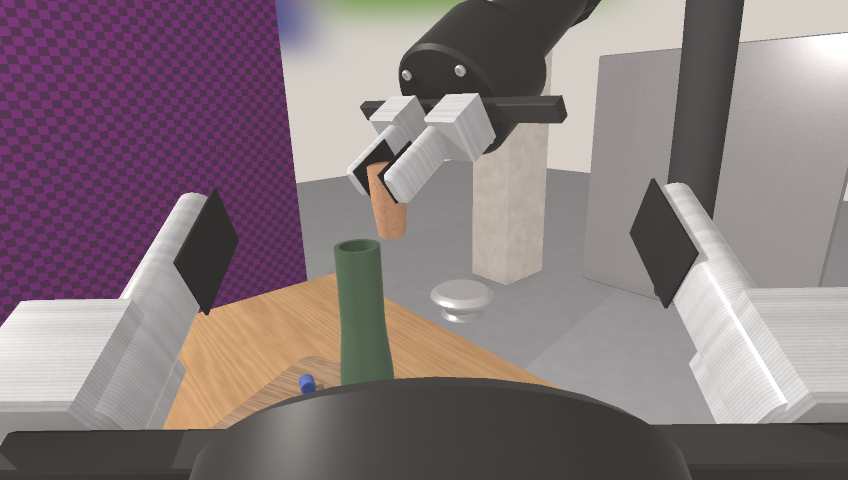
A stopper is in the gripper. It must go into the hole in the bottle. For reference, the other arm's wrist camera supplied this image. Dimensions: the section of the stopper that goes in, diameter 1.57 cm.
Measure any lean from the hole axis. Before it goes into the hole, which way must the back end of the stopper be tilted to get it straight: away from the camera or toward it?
The back end must be tilted 7° away from the camera.
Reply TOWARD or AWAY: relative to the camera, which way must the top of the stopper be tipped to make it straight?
AWAY
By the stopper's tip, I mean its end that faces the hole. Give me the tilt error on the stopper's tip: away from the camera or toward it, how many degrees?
Away from the camera, 7°
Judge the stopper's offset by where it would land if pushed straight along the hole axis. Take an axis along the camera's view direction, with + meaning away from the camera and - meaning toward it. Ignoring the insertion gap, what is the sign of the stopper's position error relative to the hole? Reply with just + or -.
+
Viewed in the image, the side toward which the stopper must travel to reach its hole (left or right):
Left
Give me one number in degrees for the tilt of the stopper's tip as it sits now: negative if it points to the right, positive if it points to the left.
-2°
